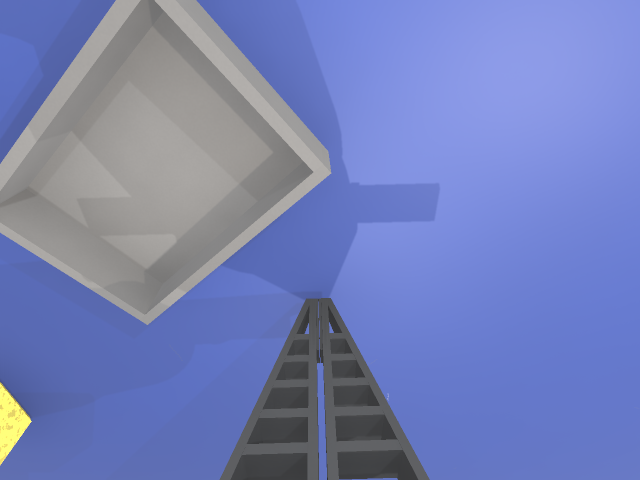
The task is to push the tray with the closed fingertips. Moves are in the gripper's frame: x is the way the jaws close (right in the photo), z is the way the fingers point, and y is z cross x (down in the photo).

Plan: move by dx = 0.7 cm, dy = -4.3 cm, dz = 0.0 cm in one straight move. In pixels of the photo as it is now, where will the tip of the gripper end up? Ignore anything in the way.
(332, 223)

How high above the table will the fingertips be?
0.6 cm

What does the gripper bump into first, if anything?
Nothing
